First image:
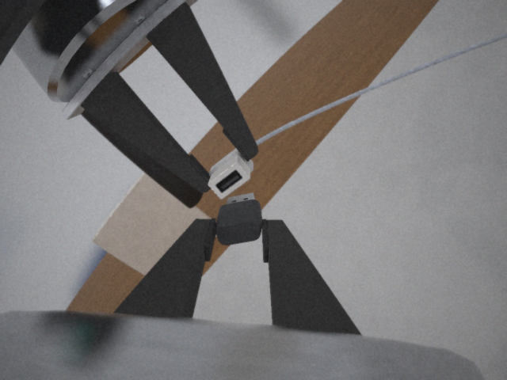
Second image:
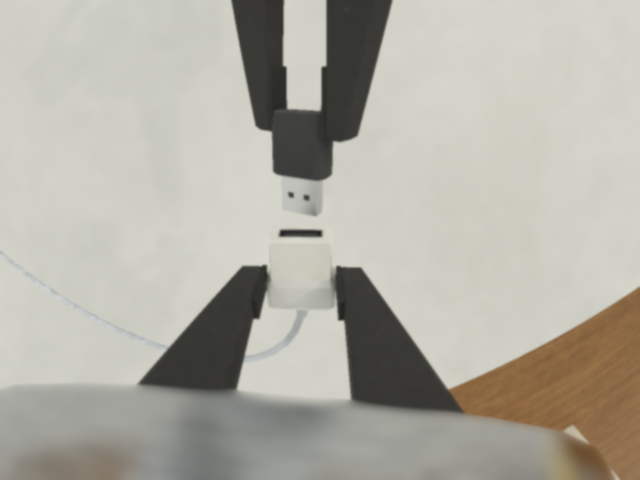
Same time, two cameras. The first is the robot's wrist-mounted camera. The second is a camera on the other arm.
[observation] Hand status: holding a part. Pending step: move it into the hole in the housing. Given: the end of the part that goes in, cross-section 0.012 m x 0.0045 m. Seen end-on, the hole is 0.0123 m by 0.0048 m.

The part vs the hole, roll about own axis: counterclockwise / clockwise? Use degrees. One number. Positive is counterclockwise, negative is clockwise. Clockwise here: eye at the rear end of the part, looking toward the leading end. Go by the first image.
-25

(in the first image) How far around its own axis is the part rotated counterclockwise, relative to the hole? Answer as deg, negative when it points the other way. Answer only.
-25

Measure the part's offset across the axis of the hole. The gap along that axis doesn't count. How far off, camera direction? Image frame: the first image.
6.7 mm too far from the camera.

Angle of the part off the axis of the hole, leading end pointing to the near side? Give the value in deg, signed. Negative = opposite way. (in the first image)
0

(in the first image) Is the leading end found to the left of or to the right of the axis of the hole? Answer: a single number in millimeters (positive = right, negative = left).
7.1

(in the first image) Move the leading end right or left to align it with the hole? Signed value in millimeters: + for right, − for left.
-7.1

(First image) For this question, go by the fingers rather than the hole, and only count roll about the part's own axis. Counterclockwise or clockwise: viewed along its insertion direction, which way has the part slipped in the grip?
It has slipped counterclockwise in the grip.

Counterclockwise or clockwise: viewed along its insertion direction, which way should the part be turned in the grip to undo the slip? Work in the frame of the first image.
It should be turned clockwise in the grip.

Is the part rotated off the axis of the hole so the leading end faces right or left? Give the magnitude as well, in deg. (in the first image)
0 degrees

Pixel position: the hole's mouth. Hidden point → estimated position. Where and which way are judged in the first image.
(228,181)

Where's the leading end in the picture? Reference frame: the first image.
(241,199)

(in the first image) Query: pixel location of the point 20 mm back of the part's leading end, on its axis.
(239,220)

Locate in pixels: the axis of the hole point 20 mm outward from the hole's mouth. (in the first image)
(224,199)

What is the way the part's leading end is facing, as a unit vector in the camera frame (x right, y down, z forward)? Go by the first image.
[0.00, -0.39, 0.92]

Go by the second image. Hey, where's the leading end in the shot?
(302,211)

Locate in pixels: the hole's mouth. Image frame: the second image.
(300,233)

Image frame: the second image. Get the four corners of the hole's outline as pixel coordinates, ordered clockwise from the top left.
(280,229), (322,229), (322,237), (278,236)

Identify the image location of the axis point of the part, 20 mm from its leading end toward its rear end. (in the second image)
(302,147)

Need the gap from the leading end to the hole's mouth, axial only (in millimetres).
2.8 mm

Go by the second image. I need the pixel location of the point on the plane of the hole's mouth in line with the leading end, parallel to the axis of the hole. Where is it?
(302,219)

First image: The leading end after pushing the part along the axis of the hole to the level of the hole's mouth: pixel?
(241,196)

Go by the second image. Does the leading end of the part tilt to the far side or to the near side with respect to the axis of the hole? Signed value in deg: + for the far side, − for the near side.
0
